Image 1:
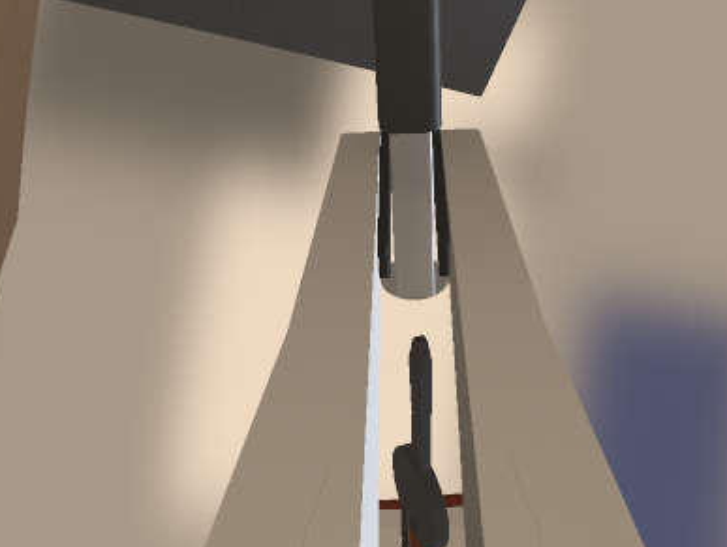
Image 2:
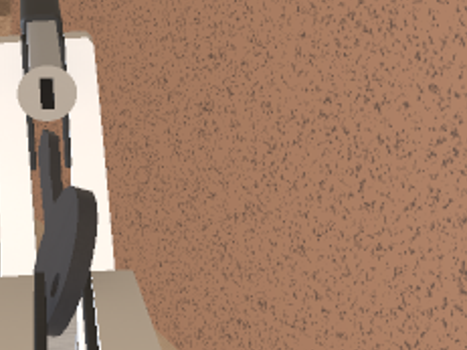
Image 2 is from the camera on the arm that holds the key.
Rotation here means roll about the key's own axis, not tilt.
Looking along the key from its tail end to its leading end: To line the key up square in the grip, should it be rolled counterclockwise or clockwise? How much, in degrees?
22° counterclockwise
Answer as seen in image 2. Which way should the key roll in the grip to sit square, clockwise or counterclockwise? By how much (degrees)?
22° counterclockwise
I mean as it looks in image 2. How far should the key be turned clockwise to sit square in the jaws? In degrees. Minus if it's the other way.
-22
